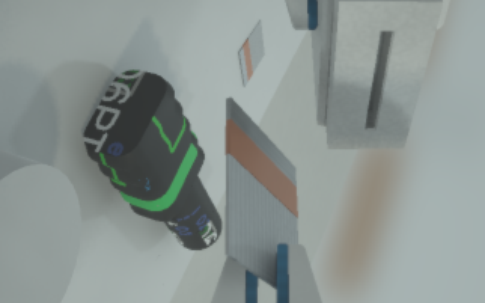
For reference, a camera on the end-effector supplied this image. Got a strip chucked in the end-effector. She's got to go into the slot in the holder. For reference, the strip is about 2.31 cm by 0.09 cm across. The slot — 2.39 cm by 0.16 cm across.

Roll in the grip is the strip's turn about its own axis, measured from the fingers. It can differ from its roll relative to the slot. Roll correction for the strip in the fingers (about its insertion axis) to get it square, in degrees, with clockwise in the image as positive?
27°
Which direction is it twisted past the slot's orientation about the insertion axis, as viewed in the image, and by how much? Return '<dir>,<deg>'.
counterclockwise,25
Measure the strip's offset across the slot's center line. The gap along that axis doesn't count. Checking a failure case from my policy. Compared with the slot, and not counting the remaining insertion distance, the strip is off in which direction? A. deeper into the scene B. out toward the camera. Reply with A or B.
A
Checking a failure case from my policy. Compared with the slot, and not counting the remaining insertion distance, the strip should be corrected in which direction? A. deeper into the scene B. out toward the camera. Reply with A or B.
B
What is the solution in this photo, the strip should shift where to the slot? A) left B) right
B
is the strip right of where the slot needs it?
no
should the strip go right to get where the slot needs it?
yes
